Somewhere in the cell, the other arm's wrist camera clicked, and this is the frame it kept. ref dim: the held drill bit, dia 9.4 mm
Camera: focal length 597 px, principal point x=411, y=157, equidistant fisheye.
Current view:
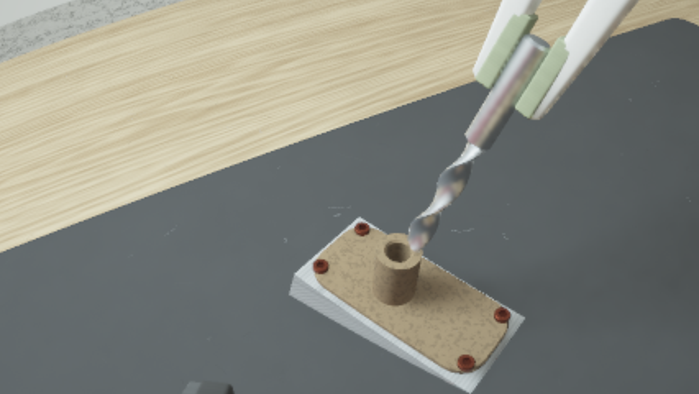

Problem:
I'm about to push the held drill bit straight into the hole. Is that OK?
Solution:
No. Swing the held drill bit's back end 18 degrees left and 9 degrees closer to the camera, pivoting on its leading end. Shift the held drill bit 4.9 mm left and 2.4 mm farther from the camera. Then push it straight in.
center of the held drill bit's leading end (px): x=413, y=243
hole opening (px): x=399, y=250
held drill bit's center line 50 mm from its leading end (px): x=479, y=137
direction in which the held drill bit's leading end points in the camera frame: [-0.42, 0.74, 0.52]
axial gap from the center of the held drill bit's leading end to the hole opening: 8.6 mm
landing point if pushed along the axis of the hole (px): x=411, y=257
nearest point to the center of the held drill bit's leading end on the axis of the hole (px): x=401, y=236
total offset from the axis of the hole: 5.4 mm
